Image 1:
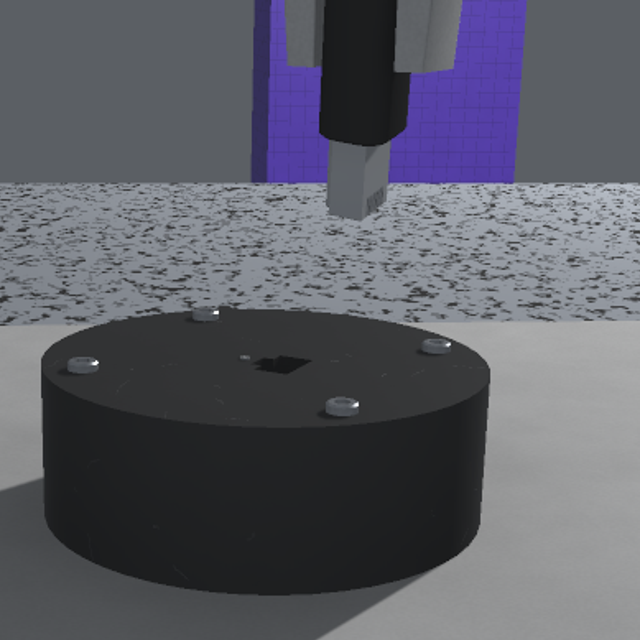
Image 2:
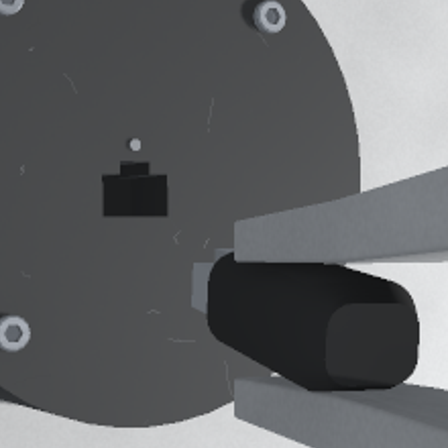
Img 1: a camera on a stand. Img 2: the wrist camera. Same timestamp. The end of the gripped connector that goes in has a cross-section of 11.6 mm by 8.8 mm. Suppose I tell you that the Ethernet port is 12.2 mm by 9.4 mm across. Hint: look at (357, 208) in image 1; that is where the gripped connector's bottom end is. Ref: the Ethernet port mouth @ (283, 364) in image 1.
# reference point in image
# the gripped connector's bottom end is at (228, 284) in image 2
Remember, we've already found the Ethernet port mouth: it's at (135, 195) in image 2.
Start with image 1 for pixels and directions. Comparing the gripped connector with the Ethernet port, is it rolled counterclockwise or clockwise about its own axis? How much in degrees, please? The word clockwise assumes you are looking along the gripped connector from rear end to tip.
1° clockwise

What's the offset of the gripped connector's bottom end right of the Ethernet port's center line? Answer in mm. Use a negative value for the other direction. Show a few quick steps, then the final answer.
Tip at (357, 208), Ethernet port at (283, 364)
Gap along the axis ≈ 32.3 mm
Pushed straight in, it lands at (351, 374)
Its miss has a component of 67.8 px right
Scale that way ≈ 5.11 px/mm
Offset = 67.8 / 5.11 = 13.3 mm
Final answer: 13.3

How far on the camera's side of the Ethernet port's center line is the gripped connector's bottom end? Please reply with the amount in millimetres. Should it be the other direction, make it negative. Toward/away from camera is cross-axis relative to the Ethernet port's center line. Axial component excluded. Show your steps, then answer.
Image 1: tip at (357, 208), Ethernet port at (283, 364)
Image 2: tip at (228, 284), Ethernet port at (135, 195)
Let g be the gap along the axis, d the offset away from image 1's camera, and s the offset to the right in image 1
s ≈ 13.3 mm
In image 1 it looks 29.6 mm out along the axis: 0.96 g + 0.26 d - 0.01 s = 29.6
In image 2 it looks 12.9 mm out along the axis: 0.43 g + 0.85 d + 0.3 s = 12.9
Solving: g = 32.6 mm, d = -6.0 mm
Final answer: 6.0

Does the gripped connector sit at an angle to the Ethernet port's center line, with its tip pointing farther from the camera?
yes

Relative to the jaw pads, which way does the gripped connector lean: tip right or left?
left
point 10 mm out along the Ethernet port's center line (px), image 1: (285, 315)
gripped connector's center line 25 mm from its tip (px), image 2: (286, 308)
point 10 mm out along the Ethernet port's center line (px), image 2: (161, 193)
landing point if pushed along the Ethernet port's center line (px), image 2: (137, 280)

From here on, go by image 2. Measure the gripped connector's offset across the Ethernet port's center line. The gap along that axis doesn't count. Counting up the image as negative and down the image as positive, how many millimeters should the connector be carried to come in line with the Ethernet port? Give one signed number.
-14.5 mm

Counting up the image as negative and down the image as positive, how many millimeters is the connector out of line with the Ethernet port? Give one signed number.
+14.5 mm

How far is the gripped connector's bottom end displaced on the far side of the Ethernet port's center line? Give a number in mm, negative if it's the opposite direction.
0.1
